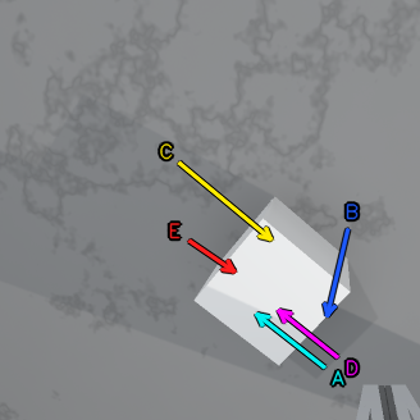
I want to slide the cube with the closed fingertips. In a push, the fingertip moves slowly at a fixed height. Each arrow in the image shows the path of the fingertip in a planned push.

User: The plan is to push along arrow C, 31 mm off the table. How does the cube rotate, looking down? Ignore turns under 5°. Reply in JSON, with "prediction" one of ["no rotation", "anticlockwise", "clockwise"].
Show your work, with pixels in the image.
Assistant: The push goes from (179, 163) to (270, 238).
In the image, it goes mostly right.
The center of mass is at (276, 277).
The push's line passes above the center of mass.
Pushing right, above the center of mass, turns it clockwise.
Answer: {"prediction": "clockwise"}
